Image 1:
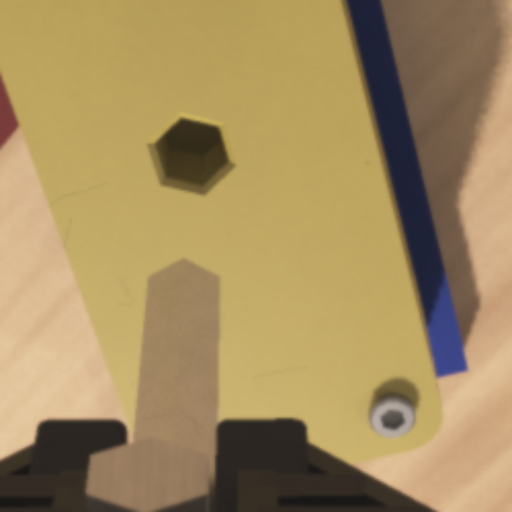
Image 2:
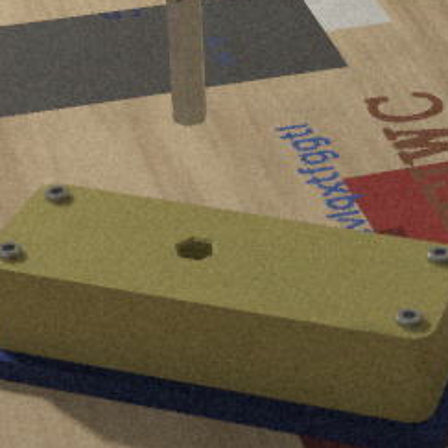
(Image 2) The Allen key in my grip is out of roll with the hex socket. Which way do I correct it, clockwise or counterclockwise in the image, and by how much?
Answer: Counterclockwise, by 15°.
